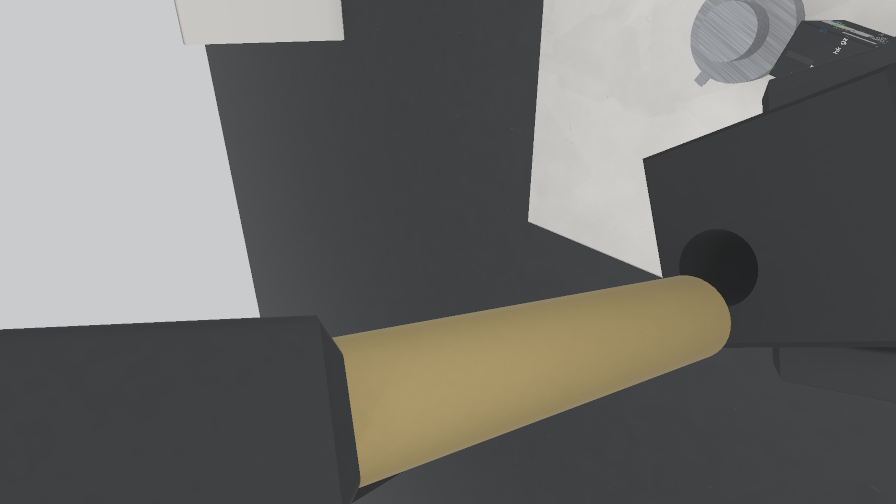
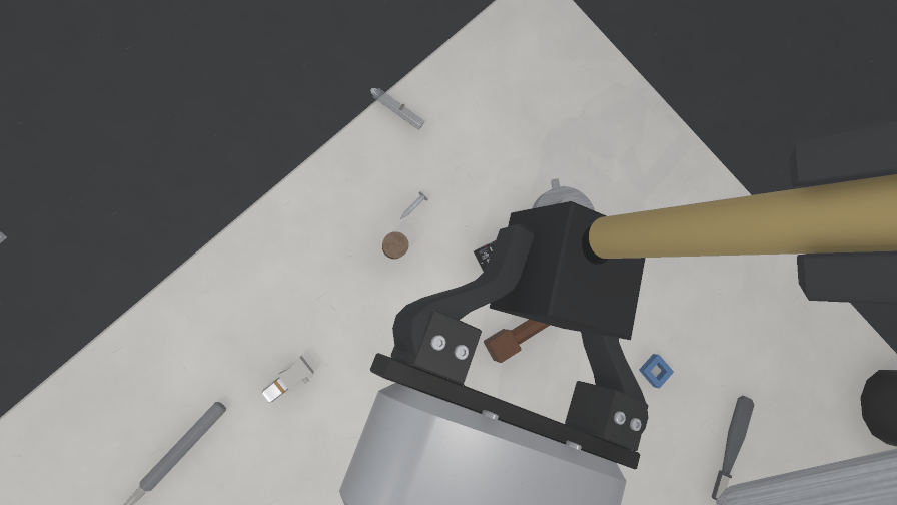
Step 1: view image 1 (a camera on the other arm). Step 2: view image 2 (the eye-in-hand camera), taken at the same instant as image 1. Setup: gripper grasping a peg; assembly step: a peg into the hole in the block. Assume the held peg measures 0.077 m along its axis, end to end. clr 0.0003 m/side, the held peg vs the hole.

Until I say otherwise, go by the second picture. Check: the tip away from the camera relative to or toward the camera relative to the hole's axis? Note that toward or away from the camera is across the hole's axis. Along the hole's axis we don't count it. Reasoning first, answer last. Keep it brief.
The second picture: tip at (604, 237), hole at (597, 244)
The first picture: tip at (689, 316), hole at (716, 268)
Let g be the gap along the axis, d the offset away from the second picture's camera, and s the offset downward in the second picture
s ≈ -1.8 mm
In the second picture it looks 2.2 mm out along the axis: 0.68 g + 0.74 d + 0.01 s = 2.2
In the first picture it looks 6.8 mm across the axis (down is positive): -0.91 d - 0.42 s = 6.8
Solving: g = 10.5 mm, d = -6.6 mm
So: Toward

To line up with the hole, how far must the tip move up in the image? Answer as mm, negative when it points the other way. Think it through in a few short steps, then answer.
Tip at (604, 237), hole at (597, 244)
Gap along the axis ≈ 10.5 mm
Pushed straight in, it lands at (580, 239)
Its miss has a component of 5.8 px up in the image
Scale that way ≈ 3.17 px/mm
Offset = 5.8 / 3.17 = 1.8 mm
So: -1.8

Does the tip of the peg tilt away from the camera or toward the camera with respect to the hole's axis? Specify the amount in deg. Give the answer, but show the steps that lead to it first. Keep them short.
If it were straight, the peg would be seen about 43° from end-on
It's seen about 40° from end-on
Its tail end leans 43 - 40 = 3° toward the camera, so its tip points away from the camera
So: 3° away
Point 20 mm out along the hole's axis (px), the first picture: (638, 272)
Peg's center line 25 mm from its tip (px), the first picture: (574, 347)
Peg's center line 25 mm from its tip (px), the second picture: (672, 232)
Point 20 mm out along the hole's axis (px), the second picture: (647, 241)
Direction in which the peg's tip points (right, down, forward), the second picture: [-0.38, 0.04, 0.92]
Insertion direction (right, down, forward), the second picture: [-0.44, 0.05, 0.90]
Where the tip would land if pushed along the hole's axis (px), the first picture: (727, 310)

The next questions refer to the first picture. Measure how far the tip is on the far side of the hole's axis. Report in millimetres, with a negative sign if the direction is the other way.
-0.6
